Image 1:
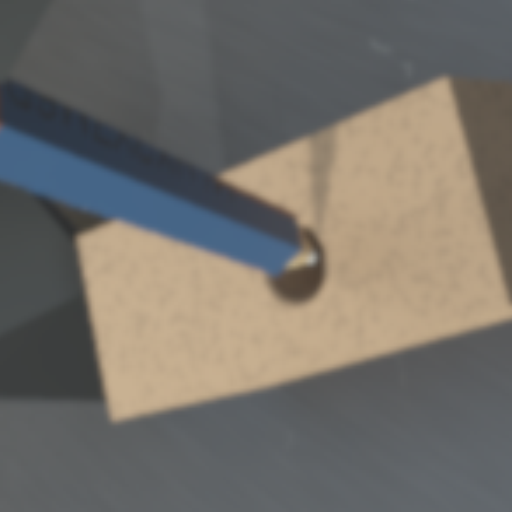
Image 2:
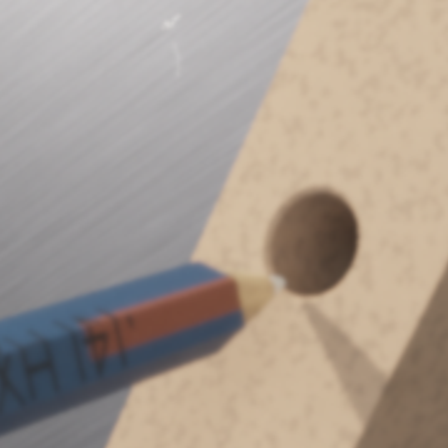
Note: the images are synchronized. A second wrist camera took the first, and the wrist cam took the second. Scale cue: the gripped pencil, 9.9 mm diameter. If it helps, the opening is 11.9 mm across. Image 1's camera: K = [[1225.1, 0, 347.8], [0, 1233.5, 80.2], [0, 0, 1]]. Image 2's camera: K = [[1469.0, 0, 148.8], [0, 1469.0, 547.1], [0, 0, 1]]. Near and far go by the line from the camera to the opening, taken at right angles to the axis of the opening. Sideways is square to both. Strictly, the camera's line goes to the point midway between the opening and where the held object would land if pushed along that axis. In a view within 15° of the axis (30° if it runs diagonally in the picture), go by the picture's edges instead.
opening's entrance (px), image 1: [293, 262]
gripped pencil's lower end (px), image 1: [312, 256]
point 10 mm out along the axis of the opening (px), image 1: [246, 268]
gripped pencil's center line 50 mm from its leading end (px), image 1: [126, 180]
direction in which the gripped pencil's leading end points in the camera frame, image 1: [0.38, 0.29, 0.88]
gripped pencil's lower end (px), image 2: [281, 282]
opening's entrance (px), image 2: [311, 243]
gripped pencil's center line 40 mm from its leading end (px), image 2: [39, 364]
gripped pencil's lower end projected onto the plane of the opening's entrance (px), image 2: [288, 285]
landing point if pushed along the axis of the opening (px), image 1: [319, 256]
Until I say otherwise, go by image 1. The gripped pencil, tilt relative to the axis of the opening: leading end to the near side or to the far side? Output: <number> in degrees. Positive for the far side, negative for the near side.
18
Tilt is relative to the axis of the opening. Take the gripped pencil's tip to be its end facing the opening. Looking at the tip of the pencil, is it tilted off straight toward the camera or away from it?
Away
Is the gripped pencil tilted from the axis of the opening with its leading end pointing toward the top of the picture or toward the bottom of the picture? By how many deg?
down, 12 degrees
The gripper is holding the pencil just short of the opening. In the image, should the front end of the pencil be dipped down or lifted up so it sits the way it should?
up
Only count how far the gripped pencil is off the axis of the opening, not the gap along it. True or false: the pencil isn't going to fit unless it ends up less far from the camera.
False
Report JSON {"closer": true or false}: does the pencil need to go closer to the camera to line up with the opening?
{"closer": false}
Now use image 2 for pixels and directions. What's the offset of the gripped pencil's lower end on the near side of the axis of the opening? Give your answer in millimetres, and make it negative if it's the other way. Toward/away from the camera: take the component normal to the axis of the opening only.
-1
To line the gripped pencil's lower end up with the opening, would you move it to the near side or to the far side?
near side
